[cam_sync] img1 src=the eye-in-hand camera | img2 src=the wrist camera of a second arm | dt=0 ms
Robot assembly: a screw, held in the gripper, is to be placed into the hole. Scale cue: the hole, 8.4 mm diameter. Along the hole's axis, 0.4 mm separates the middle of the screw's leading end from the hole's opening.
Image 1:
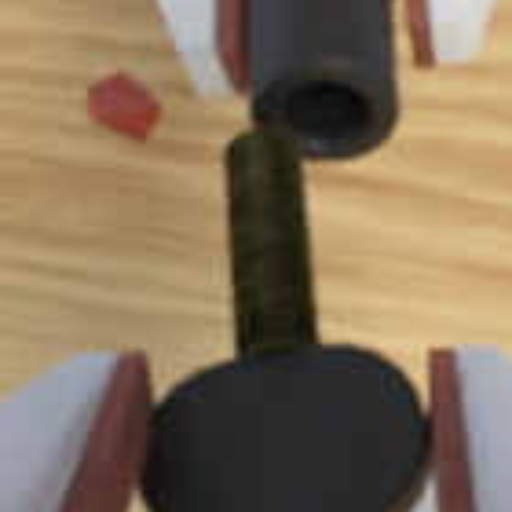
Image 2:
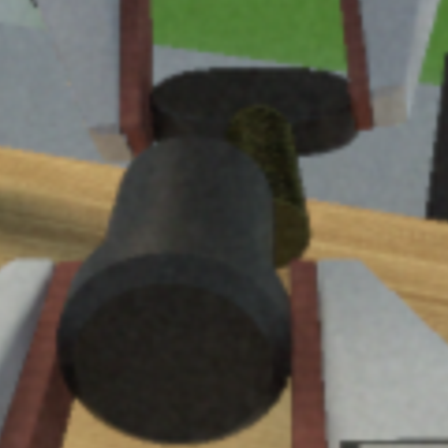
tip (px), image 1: (263, 152)
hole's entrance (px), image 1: (324, 117)
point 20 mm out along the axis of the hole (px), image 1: (330, 295)
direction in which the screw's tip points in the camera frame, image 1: [-0.13, -0.90, 0.43]
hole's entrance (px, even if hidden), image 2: (195, 206)
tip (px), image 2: (271, 236)
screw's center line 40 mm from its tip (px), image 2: (253, 88)
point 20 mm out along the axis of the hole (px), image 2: (207, 122)
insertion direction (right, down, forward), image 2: [0.05, 0.56, -0.83]
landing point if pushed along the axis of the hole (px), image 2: (271, 238)
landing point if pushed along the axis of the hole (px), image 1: (263, 149)
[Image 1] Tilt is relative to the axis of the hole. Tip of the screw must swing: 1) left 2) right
2
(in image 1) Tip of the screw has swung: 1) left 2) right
1
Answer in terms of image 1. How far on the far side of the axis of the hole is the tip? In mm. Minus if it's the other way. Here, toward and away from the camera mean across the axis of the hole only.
4.9
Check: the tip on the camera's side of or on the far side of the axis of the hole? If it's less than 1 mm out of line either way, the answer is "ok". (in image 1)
far side
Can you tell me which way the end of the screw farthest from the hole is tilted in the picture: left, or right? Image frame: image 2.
Left
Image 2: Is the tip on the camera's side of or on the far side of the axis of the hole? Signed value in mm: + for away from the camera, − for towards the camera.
2.7
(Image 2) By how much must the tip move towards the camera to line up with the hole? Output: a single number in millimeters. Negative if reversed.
2.7
